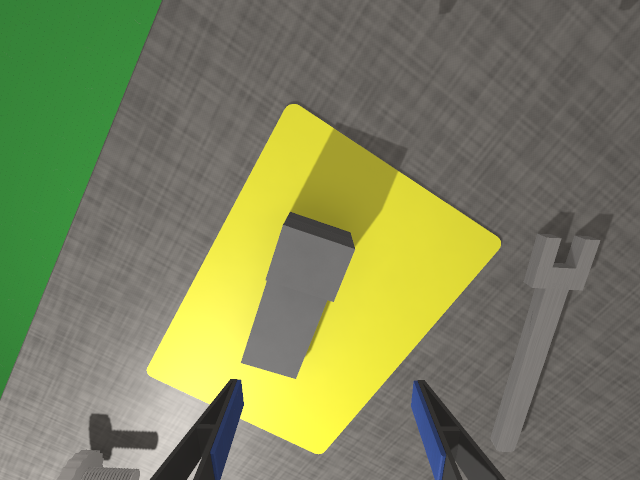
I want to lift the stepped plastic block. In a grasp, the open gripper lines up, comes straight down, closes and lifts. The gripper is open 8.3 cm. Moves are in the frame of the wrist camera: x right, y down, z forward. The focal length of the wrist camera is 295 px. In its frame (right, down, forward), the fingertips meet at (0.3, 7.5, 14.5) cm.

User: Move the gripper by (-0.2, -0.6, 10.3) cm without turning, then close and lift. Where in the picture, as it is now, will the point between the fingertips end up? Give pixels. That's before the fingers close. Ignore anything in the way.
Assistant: (321, 322)

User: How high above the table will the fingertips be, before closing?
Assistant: 2.0 cm

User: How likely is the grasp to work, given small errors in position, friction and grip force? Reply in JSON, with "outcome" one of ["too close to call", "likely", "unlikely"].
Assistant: {"outcome": "unlikely"}

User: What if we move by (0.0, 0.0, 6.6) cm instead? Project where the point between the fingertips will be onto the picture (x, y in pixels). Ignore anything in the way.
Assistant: (324, 344)

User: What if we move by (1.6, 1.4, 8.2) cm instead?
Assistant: (344, 355)
